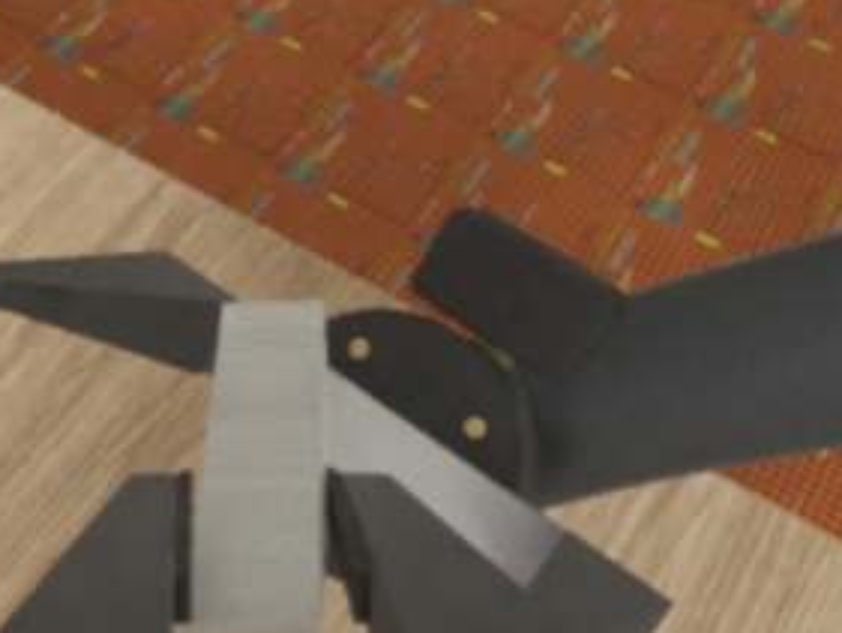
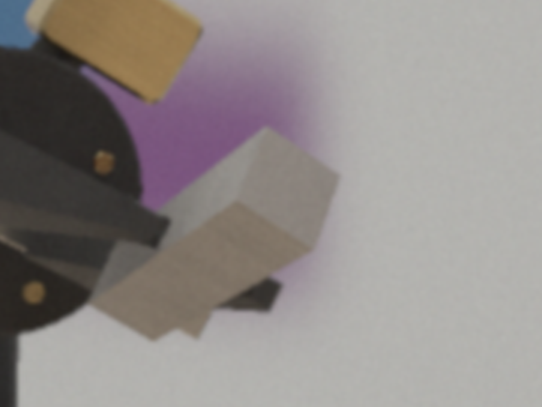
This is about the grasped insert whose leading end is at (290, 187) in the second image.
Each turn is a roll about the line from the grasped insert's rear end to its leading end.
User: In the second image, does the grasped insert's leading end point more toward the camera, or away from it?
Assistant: toward

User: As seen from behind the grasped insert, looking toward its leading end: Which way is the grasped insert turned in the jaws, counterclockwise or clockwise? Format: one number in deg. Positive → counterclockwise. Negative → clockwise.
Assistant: 6

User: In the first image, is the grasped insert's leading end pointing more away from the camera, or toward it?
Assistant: away

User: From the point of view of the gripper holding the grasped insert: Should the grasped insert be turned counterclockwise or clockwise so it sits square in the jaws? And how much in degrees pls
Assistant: clockwise, 6°

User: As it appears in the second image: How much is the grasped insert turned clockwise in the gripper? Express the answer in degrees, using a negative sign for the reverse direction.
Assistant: 6
